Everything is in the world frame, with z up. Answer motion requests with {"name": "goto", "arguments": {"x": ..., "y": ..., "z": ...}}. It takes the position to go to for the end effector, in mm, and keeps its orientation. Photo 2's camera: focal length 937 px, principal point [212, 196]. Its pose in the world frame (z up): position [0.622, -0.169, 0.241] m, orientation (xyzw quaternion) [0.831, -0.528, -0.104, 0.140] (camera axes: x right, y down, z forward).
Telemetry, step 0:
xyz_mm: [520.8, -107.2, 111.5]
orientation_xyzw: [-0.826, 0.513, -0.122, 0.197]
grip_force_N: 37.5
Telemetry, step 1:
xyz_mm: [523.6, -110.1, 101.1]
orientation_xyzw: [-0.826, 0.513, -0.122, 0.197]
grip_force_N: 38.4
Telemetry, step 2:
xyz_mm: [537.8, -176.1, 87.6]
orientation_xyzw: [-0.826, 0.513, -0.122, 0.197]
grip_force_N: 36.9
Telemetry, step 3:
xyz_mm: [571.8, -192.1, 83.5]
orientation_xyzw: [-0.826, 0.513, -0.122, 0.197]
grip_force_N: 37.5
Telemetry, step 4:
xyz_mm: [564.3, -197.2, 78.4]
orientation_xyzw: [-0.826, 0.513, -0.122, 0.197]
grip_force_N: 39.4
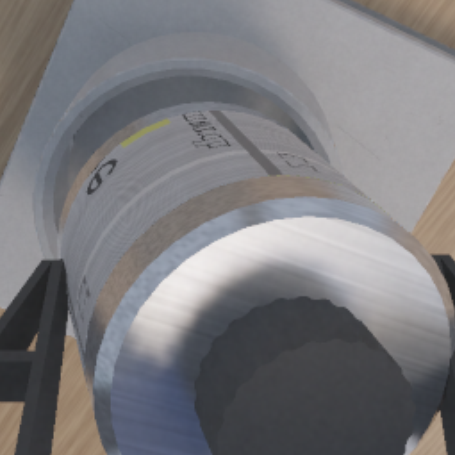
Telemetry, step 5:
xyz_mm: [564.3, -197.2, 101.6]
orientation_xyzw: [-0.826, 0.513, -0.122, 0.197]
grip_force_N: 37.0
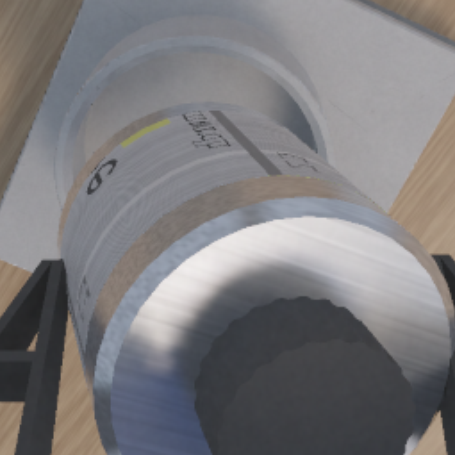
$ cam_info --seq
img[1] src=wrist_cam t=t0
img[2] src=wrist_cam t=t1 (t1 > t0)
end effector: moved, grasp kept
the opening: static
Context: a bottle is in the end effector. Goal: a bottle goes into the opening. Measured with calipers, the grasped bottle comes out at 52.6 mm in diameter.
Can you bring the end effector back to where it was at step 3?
{"name": "goto", "arguments": {"x": 571.8, "y": -192.1, "z": 83.5}}
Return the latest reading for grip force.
37.0 N
